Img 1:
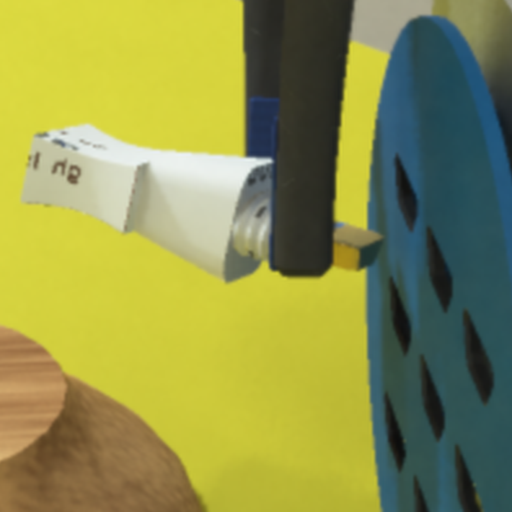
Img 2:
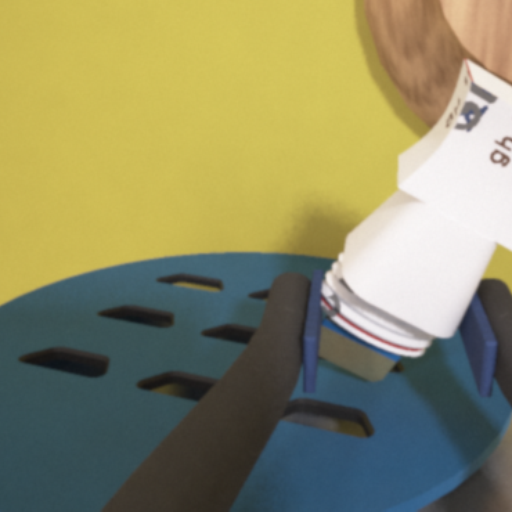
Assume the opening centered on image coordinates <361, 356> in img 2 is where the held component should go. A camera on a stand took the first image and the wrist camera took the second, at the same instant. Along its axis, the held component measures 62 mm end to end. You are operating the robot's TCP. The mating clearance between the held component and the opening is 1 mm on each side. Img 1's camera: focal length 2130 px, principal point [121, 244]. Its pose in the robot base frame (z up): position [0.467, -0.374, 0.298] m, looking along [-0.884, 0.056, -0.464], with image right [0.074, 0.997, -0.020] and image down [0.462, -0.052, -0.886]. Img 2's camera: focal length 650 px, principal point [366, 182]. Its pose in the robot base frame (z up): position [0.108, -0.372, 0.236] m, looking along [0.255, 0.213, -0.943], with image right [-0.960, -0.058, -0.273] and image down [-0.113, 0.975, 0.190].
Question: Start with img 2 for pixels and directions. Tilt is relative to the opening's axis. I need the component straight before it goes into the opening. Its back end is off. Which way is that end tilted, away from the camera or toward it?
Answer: Toward the camera.
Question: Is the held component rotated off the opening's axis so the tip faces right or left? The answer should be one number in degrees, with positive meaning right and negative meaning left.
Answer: -27
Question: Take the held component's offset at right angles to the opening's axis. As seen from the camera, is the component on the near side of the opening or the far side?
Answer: near
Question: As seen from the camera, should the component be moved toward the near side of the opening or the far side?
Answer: far
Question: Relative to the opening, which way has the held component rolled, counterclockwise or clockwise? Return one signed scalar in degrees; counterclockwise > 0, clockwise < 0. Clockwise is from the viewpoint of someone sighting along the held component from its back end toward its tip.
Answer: 17
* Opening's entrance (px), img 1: [399, 319]
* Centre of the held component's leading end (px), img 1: [369, 255]
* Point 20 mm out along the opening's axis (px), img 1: [288, 325]
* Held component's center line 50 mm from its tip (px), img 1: [113, 180]
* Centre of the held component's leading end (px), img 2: [342, 358]
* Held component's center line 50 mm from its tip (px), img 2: [487, 165]
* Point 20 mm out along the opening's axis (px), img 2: [366, 271]
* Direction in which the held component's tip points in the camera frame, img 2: [-0.51, 0.76, 0.40]
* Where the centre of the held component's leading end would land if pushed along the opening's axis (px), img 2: [340, 386]
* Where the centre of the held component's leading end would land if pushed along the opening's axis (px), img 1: [403, 253]
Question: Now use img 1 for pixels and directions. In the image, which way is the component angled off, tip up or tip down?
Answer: Tip down
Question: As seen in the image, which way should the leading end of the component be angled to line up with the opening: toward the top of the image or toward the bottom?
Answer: top
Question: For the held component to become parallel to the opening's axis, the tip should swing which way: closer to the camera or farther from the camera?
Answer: Farther
